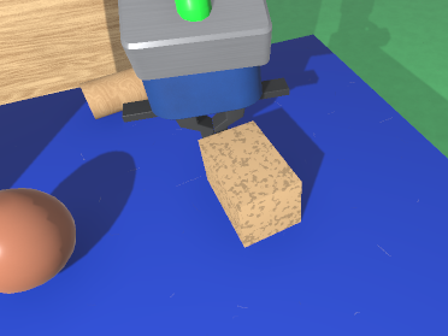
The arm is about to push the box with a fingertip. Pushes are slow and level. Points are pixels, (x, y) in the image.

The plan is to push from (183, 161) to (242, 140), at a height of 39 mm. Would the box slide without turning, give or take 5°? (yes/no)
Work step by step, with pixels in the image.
In the image, it goes mostly right.
The center of mass is at (249, 180). Projected to the push's height, it's at (247, 165).
The push's line passes above the center of mass.
Pushing right, above the center of mass, turns it clockwise.
Answer: no
